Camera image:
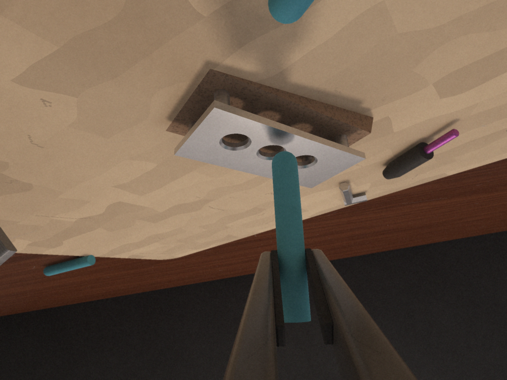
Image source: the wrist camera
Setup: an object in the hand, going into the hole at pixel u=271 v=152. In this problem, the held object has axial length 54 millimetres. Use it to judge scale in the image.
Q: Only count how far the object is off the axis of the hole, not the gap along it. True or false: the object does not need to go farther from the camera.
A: False

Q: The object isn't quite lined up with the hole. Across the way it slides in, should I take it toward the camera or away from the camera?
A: away

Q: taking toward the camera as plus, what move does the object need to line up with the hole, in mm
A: -5.4 mm

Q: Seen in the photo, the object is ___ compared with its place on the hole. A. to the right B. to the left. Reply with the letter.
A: A

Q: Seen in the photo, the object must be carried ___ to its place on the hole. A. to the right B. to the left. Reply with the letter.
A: B

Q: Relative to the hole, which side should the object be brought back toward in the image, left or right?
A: Left

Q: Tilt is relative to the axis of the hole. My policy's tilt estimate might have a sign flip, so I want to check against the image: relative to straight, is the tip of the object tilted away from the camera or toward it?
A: The tip is tilted toward the camera.
